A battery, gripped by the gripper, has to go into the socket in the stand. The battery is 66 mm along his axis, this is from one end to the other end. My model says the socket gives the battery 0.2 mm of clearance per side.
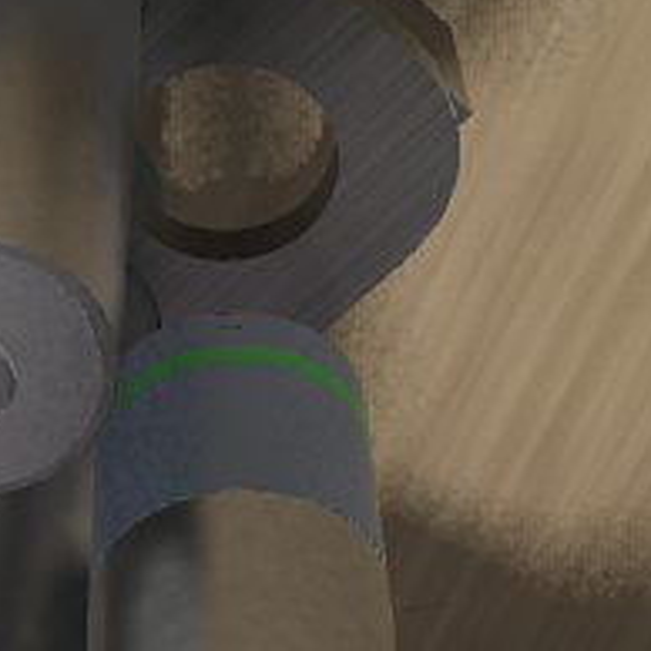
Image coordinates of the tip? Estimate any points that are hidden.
(231, 411)
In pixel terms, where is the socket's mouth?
(226, 164)
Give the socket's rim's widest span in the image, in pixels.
225 px
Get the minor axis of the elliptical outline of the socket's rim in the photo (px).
196 px
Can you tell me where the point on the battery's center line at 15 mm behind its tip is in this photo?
(239, 599)
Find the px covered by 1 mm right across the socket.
12.1
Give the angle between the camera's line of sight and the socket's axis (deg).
32 degrees
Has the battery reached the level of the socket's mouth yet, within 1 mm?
no
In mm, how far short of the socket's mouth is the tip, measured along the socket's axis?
30.4 mm
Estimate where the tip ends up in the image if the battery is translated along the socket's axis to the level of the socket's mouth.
(226, 164)
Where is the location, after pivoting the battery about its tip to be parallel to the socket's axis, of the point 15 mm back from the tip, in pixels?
(234, 577)
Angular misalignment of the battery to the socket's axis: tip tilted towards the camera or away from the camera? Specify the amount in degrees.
towards, 7 degrees
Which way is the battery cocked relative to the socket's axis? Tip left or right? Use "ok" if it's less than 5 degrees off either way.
ok
